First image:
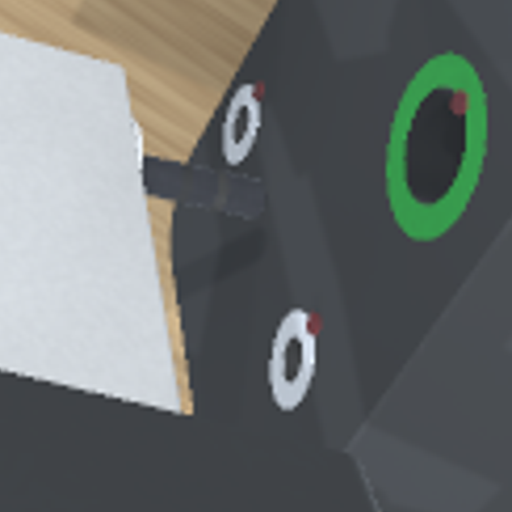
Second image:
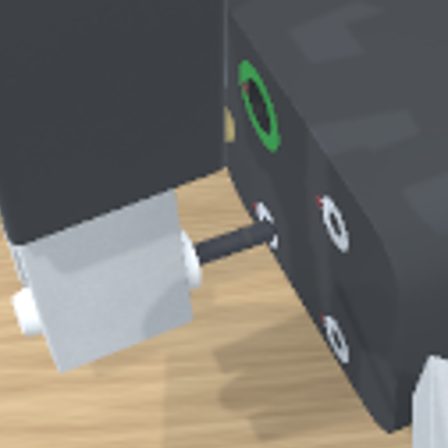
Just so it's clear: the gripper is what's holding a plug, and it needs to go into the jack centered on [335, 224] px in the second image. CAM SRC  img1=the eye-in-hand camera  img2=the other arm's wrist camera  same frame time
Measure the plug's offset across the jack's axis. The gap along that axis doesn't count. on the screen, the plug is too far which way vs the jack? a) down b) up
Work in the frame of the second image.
b
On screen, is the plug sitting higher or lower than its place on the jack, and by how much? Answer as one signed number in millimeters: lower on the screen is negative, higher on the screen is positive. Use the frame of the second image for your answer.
+2.7 mm
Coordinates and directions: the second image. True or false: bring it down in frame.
True
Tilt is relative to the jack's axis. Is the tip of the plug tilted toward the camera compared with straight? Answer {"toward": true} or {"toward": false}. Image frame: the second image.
{"toward": false}
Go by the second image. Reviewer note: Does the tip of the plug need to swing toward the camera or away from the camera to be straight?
The tip needs to swing 3° toward the camera.
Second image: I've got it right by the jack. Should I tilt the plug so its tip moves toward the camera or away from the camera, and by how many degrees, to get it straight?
Tip toward the camera, 3°
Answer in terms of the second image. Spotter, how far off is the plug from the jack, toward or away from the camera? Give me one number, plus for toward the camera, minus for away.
-12.5 mm
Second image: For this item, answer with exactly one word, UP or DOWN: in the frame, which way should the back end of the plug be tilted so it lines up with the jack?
DOWN
